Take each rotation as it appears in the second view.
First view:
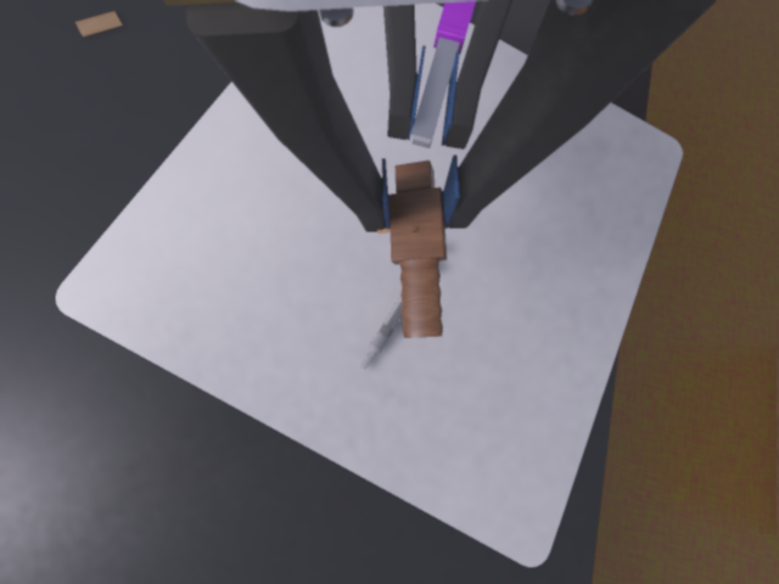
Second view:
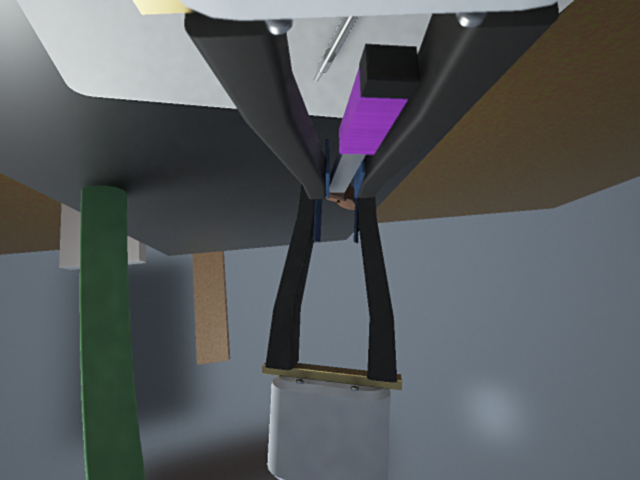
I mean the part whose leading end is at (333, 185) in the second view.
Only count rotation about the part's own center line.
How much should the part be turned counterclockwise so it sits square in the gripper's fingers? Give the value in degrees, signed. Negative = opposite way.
14.4
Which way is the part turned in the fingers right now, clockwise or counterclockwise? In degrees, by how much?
Clockwise, 14.4°
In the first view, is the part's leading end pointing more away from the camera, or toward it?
Away
